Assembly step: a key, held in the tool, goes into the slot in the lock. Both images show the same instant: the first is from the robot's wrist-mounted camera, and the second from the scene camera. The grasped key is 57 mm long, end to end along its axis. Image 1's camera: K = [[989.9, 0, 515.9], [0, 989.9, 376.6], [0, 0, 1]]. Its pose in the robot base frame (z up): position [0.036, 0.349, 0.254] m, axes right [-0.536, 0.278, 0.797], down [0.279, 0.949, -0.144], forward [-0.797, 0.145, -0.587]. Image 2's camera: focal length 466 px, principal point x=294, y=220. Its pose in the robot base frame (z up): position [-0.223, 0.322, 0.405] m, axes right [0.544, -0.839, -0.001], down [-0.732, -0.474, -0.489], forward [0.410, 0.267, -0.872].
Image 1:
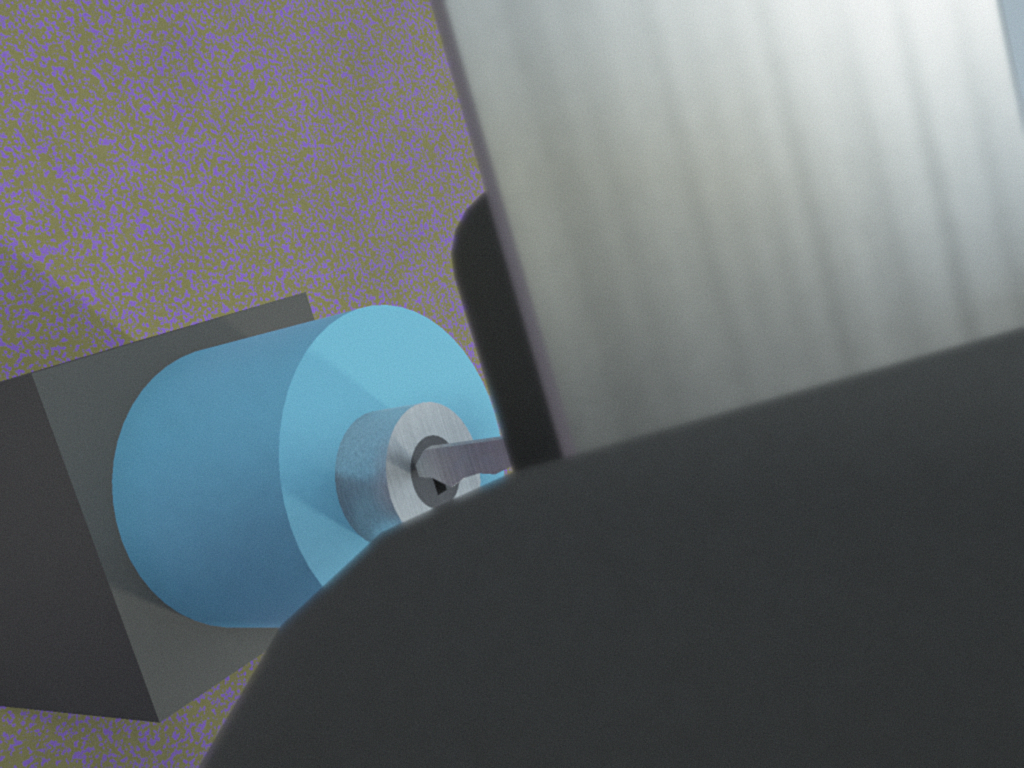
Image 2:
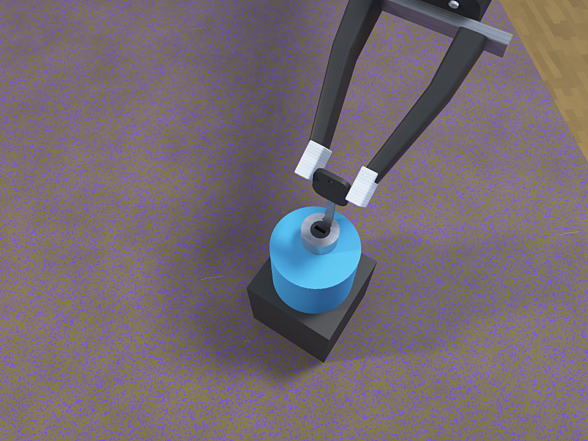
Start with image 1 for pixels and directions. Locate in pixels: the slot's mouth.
x=435, y=471
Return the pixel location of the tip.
x=421, y=469
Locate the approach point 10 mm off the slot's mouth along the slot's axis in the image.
x=478, y=466
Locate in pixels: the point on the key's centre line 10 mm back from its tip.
x=464, y=463
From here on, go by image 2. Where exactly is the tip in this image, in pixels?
x=326, y=225
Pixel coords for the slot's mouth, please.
x=320, y=229
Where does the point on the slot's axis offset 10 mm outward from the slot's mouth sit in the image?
x=321, y=222
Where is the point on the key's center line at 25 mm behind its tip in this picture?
x=329, y=205
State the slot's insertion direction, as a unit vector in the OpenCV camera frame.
[0.00, 0.49, 0.87]
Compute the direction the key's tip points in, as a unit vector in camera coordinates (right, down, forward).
[0.00, 0.49, 0.87]
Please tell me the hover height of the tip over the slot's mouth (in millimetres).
1.0 mm
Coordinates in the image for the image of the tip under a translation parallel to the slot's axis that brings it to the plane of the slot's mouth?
x=326, y=226
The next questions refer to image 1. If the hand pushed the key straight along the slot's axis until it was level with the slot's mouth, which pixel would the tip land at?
x=416, y=469
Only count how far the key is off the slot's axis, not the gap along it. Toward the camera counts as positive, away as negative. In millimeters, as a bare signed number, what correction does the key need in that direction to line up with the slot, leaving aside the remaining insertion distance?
-4.9
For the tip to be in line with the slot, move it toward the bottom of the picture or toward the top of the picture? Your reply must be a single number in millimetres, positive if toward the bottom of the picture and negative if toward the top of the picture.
0.8
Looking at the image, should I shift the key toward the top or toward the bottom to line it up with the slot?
Shift it toward the bottom of the image.
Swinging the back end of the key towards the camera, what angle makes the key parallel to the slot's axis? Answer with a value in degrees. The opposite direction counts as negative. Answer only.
0
